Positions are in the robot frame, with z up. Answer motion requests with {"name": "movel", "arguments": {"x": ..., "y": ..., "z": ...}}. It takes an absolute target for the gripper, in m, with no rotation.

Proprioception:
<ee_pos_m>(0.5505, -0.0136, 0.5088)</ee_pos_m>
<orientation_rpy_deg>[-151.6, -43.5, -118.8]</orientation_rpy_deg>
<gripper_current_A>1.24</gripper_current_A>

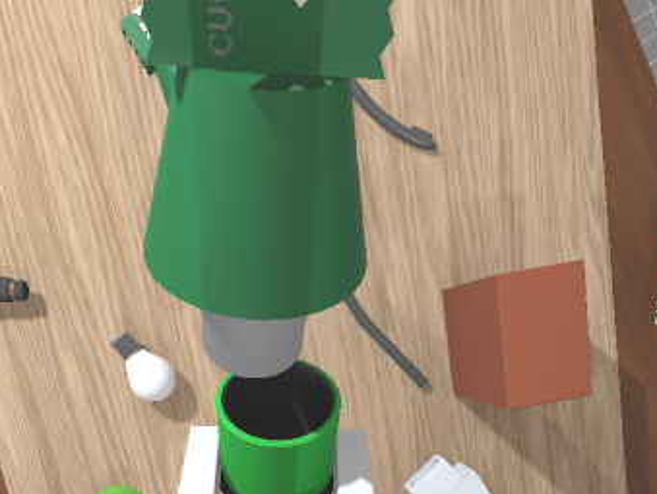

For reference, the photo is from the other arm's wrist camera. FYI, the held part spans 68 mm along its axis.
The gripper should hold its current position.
{"name": "movel", "arguments": {"x": 0.5505, "y": -0.0136, "z": 0.5088}}
